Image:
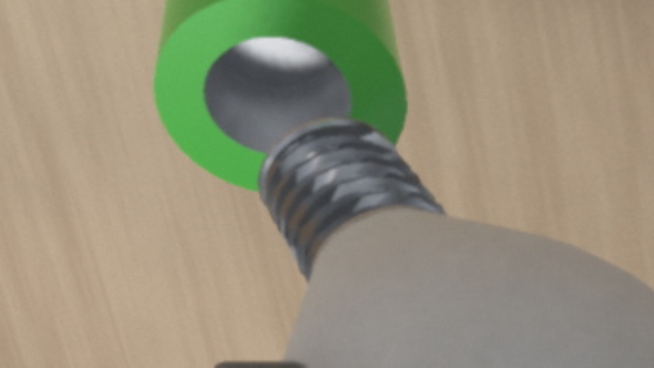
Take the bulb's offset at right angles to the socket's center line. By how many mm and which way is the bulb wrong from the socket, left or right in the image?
5.3 mm right

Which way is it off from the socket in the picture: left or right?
Right

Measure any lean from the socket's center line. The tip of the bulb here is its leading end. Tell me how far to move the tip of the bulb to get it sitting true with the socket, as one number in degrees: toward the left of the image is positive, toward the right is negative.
-20°

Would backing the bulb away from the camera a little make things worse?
Yes

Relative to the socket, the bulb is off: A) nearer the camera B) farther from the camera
B

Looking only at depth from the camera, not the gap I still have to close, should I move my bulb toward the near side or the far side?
Toward the near side.
